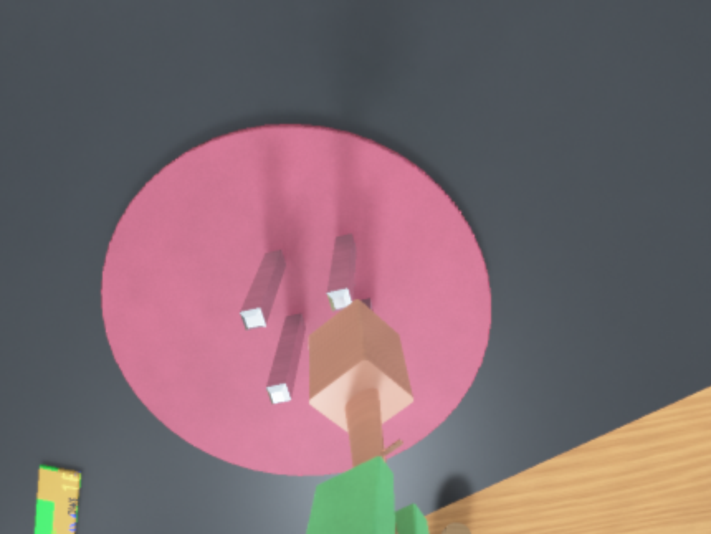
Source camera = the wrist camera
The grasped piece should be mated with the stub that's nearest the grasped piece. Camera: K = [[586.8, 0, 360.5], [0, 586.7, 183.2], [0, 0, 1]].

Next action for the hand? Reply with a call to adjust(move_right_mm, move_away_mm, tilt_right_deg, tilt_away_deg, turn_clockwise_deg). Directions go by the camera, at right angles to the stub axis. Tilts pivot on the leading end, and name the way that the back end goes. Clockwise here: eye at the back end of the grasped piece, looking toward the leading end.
adjust(-4.9, -1.9, -7, -8, 28)

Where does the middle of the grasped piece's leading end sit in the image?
[354, 336]

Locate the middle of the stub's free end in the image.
[339, 302]

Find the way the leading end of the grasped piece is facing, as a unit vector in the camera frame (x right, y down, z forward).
[-0.09, -0.42, 0.90]

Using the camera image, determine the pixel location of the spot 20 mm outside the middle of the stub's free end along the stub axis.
[335, 340]

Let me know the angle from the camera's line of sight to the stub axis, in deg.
28 degrees

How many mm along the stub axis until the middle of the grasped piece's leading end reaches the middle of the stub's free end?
14.3 mm

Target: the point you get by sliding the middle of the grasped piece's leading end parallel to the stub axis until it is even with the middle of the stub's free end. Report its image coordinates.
[355, 309]
